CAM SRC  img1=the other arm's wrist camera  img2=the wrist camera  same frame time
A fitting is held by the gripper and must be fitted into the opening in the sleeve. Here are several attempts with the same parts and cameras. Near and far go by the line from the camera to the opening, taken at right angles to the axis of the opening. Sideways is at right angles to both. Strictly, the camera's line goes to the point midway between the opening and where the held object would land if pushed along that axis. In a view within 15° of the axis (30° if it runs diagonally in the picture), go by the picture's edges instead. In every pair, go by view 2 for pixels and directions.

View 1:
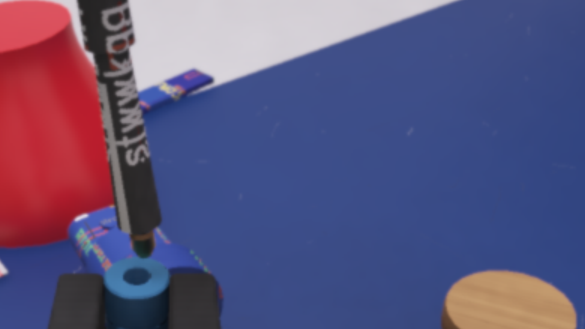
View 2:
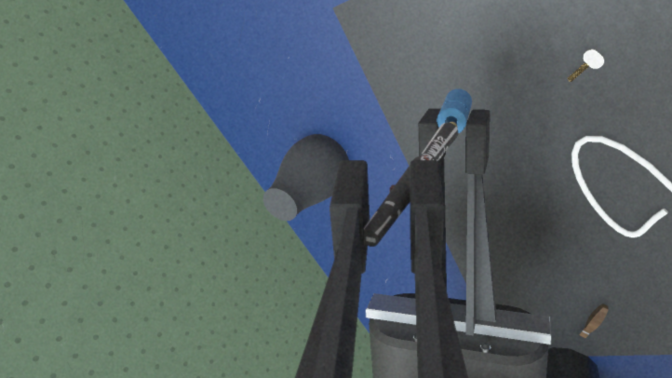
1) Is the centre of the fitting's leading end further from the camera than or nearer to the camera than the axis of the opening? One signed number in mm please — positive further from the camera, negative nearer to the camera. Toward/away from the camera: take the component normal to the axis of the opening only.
-1.0
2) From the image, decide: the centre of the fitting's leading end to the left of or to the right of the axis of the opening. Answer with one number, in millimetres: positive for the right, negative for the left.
1.3
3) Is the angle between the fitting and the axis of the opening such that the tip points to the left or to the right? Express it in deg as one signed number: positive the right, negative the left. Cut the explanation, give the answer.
7.9
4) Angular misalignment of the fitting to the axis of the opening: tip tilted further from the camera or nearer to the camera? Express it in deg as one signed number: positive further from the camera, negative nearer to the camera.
0.5
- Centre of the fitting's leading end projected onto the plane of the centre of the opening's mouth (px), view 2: [455, 120]

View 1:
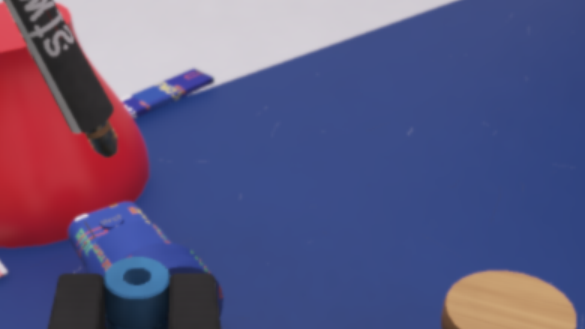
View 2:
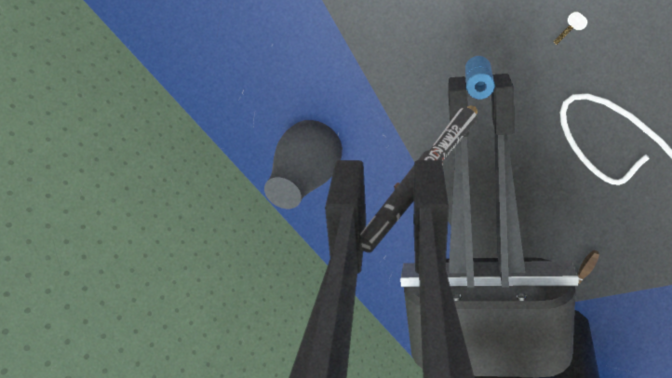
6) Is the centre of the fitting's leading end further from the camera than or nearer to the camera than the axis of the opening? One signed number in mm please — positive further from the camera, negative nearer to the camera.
-1.9
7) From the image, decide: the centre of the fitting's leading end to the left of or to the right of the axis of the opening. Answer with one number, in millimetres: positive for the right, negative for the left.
-3.9
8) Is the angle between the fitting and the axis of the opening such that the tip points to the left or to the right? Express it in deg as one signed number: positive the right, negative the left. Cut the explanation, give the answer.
23.2
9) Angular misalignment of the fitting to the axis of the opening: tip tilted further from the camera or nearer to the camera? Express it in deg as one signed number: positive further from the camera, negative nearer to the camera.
-0.1
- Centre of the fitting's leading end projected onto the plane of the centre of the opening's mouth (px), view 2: [471, 84]

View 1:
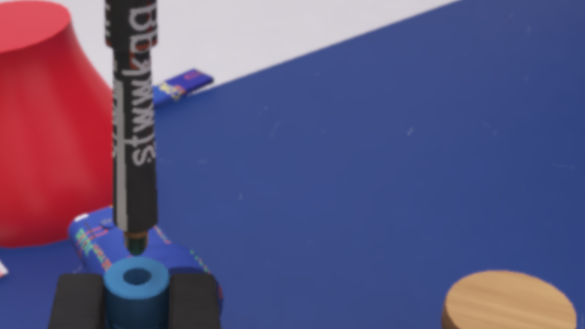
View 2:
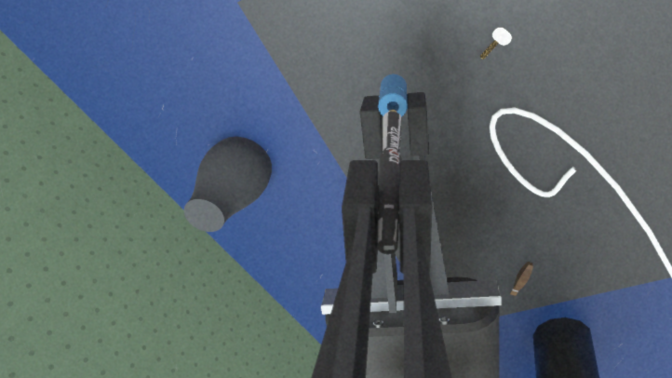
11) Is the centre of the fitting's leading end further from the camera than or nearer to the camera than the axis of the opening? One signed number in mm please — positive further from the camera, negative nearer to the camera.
0.0
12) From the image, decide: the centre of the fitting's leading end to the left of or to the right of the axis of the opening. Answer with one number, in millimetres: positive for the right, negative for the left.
0.0
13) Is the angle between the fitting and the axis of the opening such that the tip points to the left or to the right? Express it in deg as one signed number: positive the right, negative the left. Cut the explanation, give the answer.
0.0
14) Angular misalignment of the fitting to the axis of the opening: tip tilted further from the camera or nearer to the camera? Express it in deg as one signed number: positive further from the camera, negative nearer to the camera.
0.0
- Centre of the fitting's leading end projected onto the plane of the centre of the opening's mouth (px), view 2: [392, 107]

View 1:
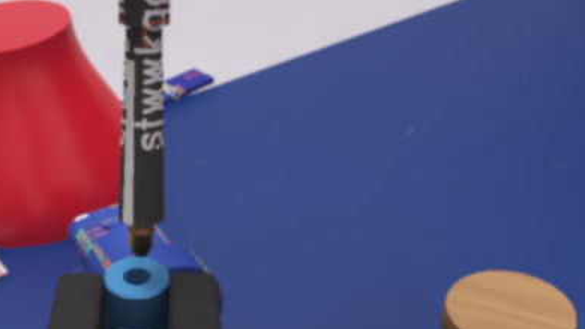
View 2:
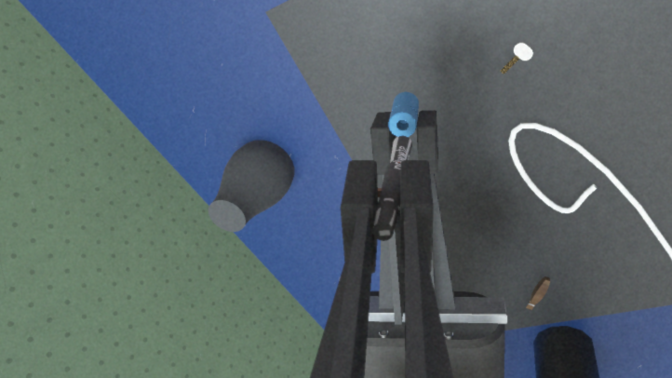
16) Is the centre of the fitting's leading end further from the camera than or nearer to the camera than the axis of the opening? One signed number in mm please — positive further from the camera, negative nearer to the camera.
3.0
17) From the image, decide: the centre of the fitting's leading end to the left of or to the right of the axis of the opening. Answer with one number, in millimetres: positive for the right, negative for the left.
1.6
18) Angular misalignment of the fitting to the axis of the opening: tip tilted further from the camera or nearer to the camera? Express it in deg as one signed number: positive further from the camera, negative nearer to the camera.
11.8
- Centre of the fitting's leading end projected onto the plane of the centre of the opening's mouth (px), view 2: [405, 131]

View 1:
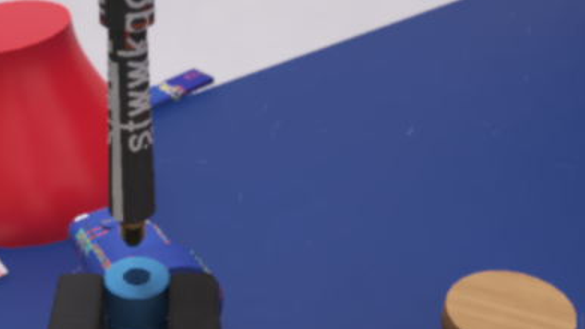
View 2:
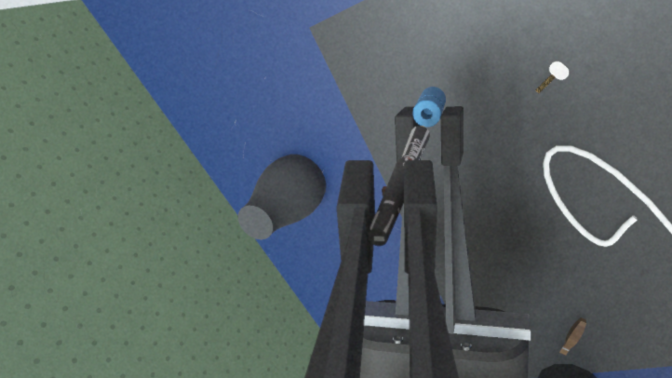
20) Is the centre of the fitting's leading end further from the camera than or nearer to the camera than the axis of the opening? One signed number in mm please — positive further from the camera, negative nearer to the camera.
3.3
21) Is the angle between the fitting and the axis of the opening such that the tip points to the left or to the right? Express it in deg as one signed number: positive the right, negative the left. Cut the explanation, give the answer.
0.0
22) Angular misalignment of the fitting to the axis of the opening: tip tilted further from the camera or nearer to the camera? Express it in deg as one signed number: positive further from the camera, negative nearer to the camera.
0.0
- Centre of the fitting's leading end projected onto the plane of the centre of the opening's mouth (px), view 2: [426, 121]
